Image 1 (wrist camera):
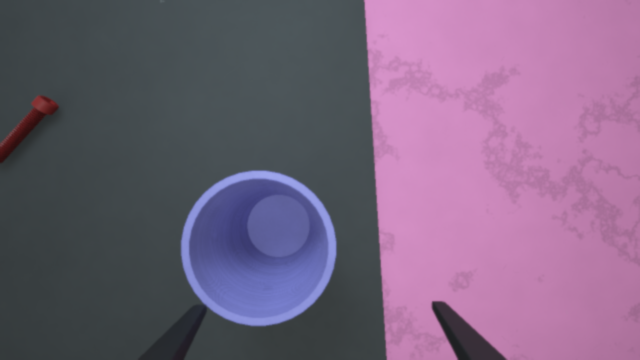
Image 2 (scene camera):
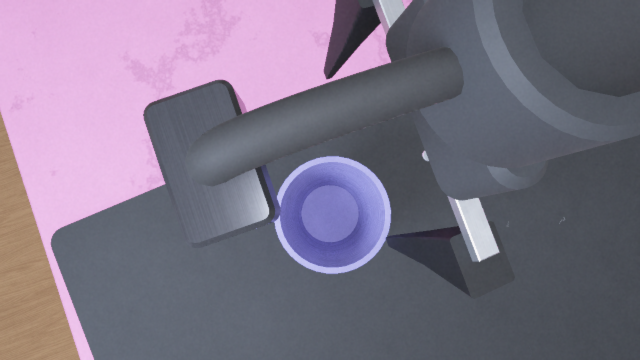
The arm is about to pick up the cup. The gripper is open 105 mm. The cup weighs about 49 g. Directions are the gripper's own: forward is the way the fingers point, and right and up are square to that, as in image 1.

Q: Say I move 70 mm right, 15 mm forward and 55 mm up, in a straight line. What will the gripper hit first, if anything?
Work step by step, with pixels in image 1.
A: Path of the gripper's tip: [319, 306] to [466, 182]
Height above the table: 72 mm to 72 mm
After 1 mm, a finger hits the cup at [209, 306].
Answer: The cup

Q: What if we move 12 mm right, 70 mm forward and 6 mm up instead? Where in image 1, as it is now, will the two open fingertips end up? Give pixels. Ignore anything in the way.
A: [260, 231] and [411, 229]
